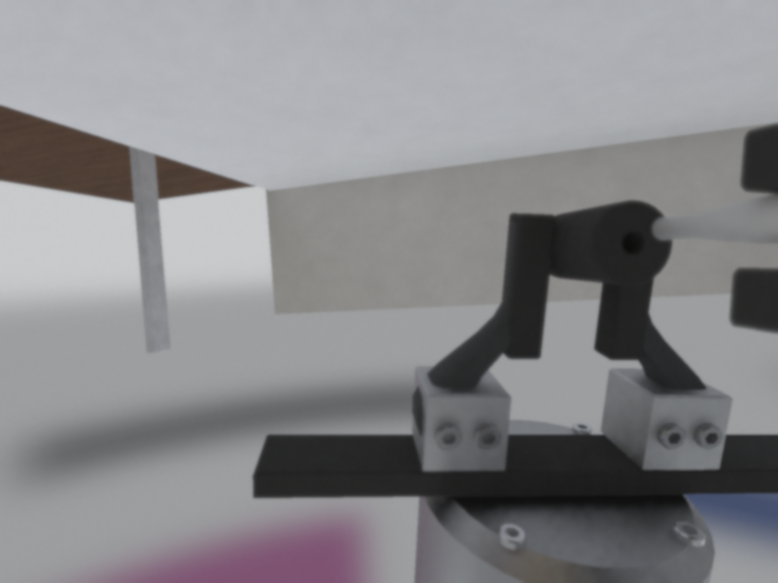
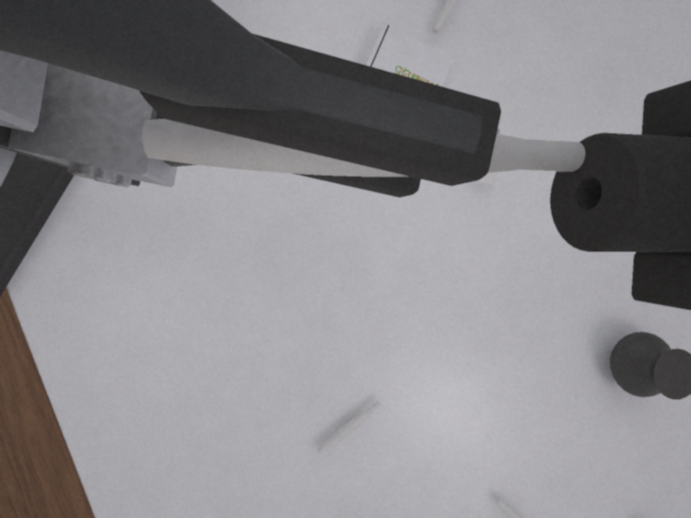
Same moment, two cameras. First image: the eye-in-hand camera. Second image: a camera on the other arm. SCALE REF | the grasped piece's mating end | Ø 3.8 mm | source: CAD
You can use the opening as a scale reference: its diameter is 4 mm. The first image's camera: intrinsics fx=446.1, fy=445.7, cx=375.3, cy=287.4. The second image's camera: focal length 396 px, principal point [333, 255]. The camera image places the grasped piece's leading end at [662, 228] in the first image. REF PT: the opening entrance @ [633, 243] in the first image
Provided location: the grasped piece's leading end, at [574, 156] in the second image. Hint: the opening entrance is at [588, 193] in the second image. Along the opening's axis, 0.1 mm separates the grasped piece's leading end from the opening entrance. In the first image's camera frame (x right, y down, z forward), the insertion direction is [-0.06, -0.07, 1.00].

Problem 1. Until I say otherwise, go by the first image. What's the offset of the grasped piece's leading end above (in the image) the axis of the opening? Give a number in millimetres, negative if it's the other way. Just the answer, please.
+2.1
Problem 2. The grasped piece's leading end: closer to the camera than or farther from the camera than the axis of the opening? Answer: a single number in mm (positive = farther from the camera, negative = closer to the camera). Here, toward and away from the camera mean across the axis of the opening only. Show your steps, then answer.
The first image: leading end at [662, 228], opening at [633, 243]
The second image: leading end at [574, 156], opening at [588, 193]
Let g be the gap along the axis, d the offset away from the first image's camera, and s the offset downward in the first image
s ≈ -2.1 mm
In the first image it looks 4.3 mm out along the axis: 0.55 g + 0.83 d + 0.02 s = 4.3
In the second image it looks 2.1 mm out along the axis: 0.75 g + 0.13 d - 0.65 s = 2.1
Solving: g = 0.1 mm, d = 5.2 mm
Final answer: +5.2
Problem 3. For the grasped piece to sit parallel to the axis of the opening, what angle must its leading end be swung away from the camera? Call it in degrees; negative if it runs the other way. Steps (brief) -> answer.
Leading end at [662, 228]
10 mm back along its center line: [710, 224]
If it were straight, that would be at [710, 224]
The difference has a component of 0.1 px closer to the camera
At about 6.49 px/mm, that's 0.1 / 6.49 = 0.0 mm
Its tail end leans asin(0.0 / 10) = 0° that way
Final answer: 0
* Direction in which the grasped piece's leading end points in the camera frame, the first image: [-0.06, -0.07, 1.00]
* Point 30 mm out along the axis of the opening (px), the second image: [351, 187]
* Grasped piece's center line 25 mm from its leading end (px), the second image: [387, 149]
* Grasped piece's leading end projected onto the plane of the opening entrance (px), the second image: [574, 156]
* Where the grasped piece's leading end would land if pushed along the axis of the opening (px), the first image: [662, 228]
